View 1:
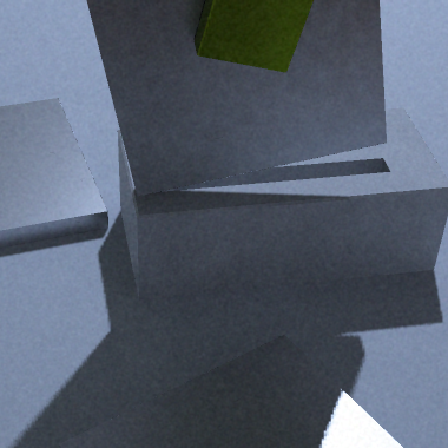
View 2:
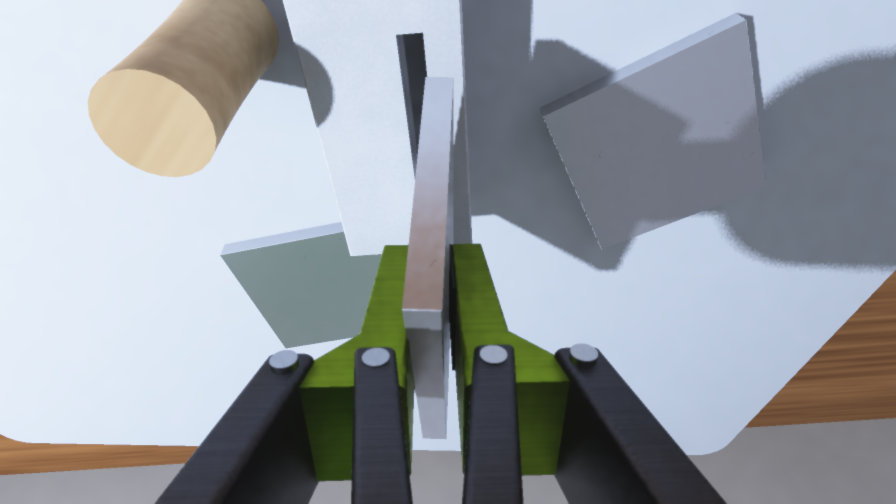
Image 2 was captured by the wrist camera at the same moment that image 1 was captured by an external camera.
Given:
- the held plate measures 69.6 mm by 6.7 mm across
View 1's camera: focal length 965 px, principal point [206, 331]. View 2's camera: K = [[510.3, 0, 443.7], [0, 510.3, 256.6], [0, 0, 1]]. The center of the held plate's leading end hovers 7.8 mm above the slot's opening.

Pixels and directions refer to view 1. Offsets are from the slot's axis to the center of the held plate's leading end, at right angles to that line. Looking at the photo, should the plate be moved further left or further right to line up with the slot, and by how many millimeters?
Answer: Further right, 3.2 mm

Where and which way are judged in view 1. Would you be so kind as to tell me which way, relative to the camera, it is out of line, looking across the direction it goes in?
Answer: Toward the camera

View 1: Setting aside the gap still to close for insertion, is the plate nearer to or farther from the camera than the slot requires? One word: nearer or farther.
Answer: nearer

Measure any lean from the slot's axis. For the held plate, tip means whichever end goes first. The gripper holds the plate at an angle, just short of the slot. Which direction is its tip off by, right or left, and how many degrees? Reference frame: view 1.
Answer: Right, 12 degrees

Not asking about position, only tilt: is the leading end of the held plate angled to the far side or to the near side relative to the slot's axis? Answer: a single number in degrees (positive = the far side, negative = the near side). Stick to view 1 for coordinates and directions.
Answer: -2

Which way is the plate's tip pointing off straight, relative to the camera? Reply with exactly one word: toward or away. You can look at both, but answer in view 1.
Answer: toward

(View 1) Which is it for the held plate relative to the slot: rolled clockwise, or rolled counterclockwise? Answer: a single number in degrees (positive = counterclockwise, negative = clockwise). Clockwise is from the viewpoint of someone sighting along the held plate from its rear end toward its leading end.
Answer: -3

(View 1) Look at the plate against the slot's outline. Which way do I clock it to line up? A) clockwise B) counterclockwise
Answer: B

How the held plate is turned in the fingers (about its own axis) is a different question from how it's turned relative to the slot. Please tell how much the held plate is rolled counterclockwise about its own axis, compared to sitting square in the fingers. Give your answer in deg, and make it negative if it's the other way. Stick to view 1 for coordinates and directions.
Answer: +1
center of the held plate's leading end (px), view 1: [259, 163]
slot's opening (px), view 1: [270, 174]
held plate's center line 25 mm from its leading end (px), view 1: [247, 81]
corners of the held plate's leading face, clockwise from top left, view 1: [135, 183], [380, 131], [386, 143], [137, 196]
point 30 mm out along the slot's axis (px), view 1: [279, 81]
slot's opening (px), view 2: [422, 152]
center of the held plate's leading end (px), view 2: [441, 179]
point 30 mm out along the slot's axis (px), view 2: [422, 213]
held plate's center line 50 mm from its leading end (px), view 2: [433, 328]
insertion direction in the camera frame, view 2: [-0.03, -0.68, 0.74]
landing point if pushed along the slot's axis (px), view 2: [441, 165]
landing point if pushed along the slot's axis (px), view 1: [257, 187]

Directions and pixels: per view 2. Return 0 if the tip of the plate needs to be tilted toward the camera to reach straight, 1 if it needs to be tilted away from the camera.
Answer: 1

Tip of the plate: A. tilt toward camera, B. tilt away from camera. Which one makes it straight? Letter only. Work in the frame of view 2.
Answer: B
